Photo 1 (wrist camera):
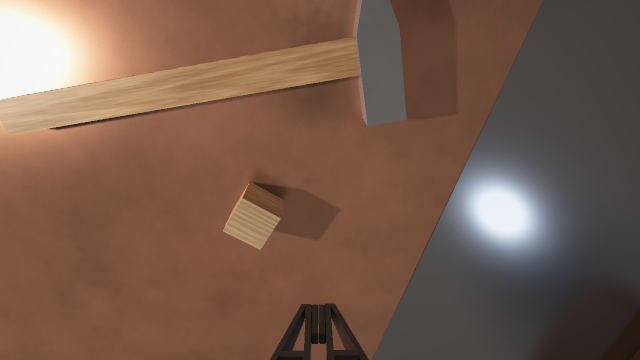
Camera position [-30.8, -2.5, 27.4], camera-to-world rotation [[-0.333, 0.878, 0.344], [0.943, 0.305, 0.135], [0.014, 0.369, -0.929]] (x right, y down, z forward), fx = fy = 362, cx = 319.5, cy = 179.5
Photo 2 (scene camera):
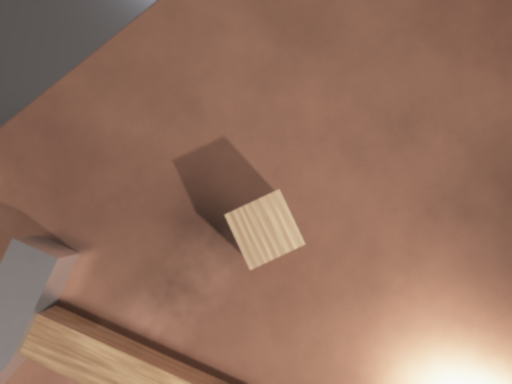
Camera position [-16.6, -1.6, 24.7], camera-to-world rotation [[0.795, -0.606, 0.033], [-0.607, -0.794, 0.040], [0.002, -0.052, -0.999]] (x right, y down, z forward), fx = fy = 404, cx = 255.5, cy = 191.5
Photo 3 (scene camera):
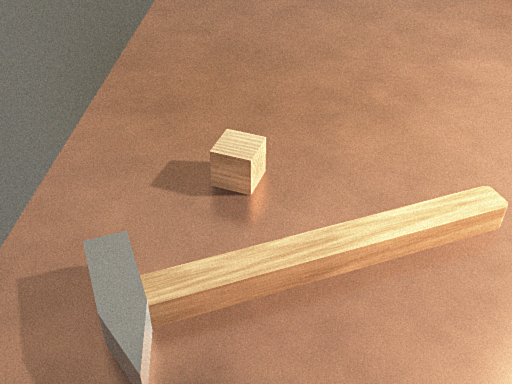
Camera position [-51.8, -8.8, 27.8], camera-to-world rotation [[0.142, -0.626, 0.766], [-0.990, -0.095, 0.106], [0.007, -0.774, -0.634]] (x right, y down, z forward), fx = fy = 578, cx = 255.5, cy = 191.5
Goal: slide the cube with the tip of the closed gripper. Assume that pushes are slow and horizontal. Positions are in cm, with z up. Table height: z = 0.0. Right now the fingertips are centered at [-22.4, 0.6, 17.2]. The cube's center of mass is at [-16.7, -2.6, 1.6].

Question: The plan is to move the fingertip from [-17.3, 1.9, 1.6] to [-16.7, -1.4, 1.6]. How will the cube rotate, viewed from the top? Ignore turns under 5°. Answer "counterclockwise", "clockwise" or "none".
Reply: none
